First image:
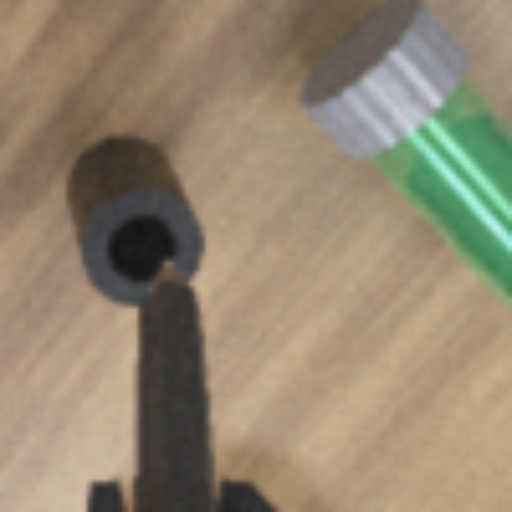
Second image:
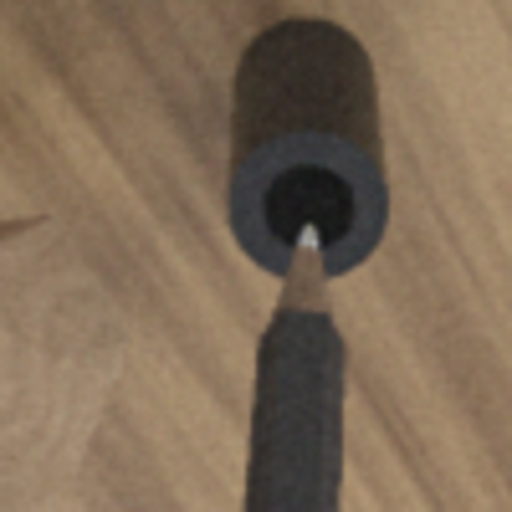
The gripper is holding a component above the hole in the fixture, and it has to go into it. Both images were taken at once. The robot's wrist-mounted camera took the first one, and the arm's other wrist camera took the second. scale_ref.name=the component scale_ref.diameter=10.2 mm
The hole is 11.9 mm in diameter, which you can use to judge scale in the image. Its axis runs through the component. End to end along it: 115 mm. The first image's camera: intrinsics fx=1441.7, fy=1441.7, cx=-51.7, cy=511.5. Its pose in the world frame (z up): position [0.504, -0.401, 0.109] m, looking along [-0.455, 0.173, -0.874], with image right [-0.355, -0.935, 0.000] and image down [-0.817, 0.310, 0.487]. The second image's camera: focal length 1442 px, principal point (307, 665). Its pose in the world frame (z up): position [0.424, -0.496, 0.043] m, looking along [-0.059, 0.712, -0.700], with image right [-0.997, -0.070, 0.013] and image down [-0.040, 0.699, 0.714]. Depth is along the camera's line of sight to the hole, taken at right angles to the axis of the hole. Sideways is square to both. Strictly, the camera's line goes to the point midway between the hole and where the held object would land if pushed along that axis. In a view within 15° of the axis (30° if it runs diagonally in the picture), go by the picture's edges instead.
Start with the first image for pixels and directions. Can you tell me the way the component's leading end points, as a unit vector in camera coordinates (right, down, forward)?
[0.12, -0.48, 0.87]

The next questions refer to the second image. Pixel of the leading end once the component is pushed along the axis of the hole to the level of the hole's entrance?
(307, 186)

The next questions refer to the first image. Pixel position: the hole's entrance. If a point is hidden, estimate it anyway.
(142, 249)

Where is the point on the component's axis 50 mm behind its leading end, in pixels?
(172, 385)

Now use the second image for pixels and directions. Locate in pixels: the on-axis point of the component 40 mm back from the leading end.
(295, 452)

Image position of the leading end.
(308, 229)

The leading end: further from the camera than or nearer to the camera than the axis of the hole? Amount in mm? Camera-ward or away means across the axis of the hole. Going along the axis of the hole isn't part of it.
nearer, 3 mm

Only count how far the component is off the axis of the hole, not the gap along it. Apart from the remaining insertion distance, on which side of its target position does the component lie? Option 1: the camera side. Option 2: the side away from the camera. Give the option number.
1

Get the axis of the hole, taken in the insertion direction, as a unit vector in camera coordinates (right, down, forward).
[-0.01, -0.71, 0.70]

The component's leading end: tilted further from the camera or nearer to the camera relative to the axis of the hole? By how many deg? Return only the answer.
nearer, 6°

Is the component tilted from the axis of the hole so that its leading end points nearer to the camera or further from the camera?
nearer

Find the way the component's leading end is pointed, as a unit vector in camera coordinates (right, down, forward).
[0.04, -0.79, 0.62]

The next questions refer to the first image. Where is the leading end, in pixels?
(168, 263)

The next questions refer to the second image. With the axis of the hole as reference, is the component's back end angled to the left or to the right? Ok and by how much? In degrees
left, 3°

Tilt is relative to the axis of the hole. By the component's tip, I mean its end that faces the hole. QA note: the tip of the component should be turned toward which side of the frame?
Left

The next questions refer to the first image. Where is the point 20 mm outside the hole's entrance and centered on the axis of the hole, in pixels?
(157, 290)

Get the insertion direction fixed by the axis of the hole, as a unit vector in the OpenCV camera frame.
[0.00, -0.49, 0.87]

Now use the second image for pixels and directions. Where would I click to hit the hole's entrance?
(308, 210)

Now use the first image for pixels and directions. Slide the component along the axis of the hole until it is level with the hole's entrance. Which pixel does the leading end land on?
(160, 241)
